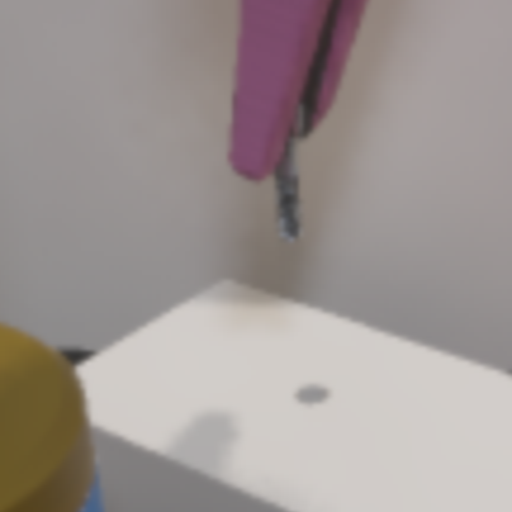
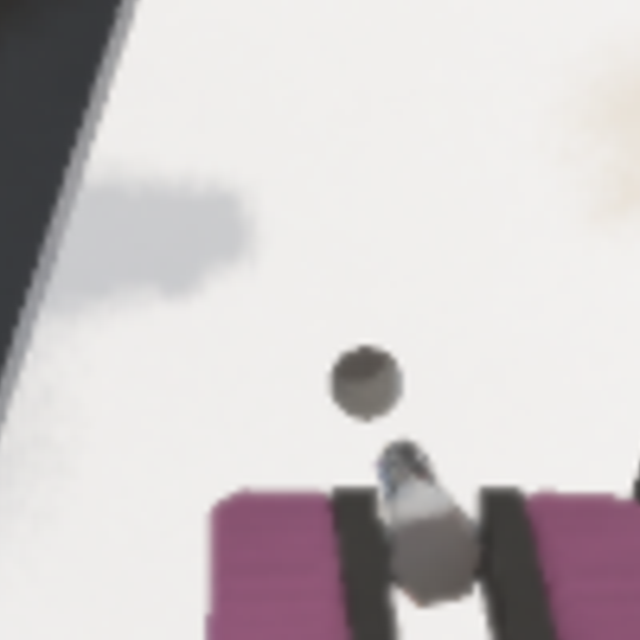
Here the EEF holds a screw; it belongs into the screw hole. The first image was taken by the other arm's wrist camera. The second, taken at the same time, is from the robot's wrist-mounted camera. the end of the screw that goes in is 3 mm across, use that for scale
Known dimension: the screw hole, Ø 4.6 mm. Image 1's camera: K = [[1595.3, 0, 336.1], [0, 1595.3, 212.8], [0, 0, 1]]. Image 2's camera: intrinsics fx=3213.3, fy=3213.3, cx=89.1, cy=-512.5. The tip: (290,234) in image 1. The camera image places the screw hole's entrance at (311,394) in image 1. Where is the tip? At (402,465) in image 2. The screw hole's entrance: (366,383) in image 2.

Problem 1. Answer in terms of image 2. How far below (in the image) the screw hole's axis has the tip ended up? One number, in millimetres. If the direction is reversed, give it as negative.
-1.2

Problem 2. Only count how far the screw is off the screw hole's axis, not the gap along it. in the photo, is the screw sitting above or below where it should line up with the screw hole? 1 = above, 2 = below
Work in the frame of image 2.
1

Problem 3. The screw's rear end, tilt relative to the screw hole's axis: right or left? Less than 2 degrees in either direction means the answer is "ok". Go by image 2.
ok

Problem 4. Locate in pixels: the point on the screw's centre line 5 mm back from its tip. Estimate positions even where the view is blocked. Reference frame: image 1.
(287,196)

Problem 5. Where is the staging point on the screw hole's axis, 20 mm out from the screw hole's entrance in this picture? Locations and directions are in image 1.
(300,253)

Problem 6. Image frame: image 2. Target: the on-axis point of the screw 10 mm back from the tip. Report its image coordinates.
(421,520)

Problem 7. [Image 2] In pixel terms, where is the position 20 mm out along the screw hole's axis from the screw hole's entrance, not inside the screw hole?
(397,475)

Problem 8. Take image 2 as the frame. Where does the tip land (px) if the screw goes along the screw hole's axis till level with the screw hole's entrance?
(367,363)

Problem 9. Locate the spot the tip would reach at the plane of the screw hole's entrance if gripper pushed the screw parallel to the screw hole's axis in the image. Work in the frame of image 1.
(303,392)

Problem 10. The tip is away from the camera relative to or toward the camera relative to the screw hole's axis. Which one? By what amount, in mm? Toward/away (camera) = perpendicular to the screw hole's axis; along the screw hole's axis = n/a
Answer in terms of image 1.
away, 0.6 mm
